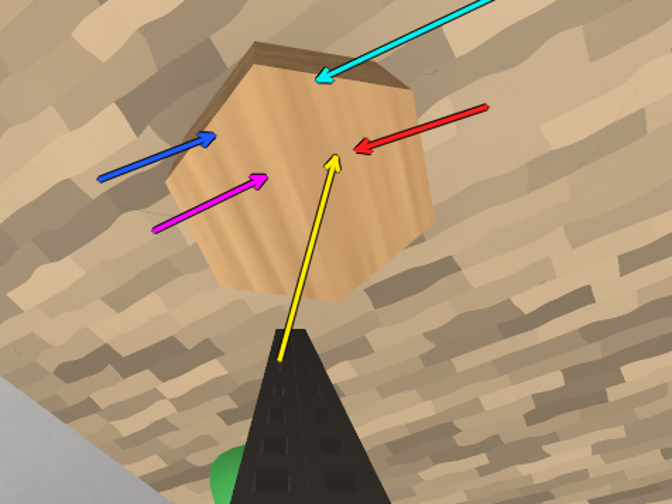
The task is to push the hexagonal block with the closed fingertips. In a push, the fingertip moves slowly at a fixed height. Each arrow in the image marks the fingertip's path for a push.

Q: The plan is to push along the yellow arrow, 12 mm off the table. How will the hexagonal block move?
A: It slides, and turns counterclockwise by about 25° (seen from above).
